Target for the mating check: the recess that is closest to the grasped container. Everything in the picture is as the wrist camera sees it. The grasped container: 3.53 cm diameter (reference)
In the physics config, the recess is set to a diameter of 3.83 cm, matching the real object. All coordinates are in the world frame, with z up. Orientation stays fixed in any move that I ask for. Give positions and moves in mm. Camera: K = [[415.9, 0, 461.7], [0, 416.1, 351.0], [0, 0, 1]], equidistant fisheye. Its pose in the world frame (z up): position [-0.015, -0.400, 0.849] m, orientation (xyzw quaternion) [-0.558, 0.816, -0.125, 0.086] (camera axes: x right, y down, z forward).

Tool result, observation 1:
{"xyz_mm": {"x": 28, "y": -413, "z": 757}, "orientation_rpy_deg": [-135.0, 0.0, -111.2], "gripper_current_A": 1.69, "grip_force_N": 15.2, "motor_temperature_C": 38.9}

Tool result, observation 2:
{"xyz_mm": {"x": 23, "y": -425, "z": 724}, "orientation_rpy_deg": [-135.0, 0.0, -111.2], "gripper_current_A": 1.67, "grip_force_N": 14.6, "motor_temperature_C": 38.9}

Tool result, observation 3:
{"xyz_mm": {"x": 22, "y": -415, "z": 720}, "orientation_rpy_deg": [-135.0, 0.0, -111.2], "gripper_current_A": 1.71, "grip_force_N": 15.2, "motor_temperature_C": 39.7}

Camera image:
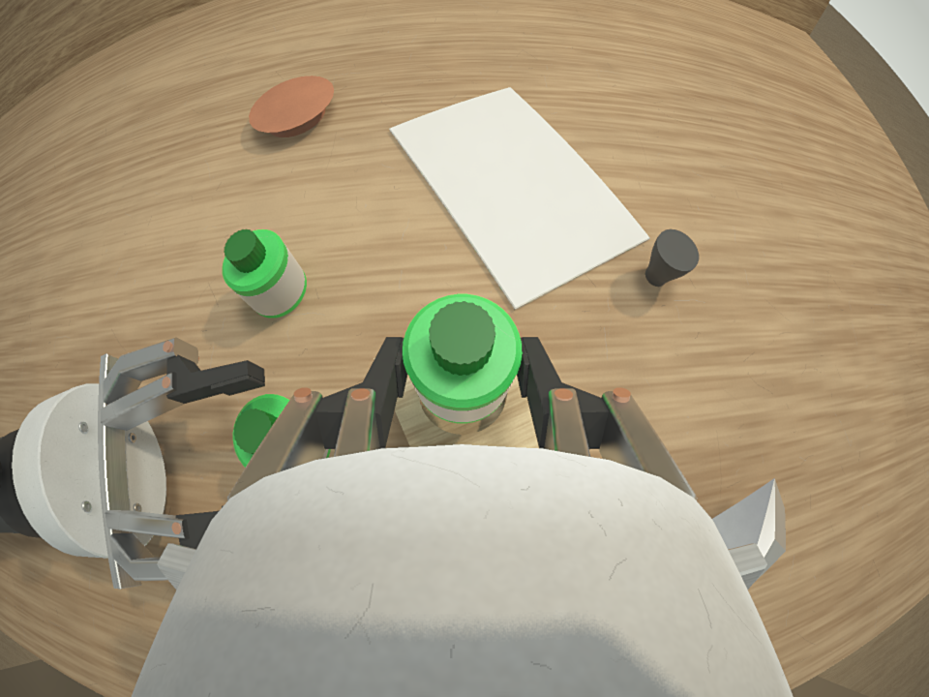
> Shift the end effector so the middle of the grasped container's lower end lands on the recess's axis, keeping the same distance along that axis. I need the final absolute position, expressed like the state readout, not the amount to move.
{"x": 22, "y": -415, "z": 720}
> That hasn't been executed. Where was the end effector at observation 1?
{"x": 28, "y": -413, "z": 757}
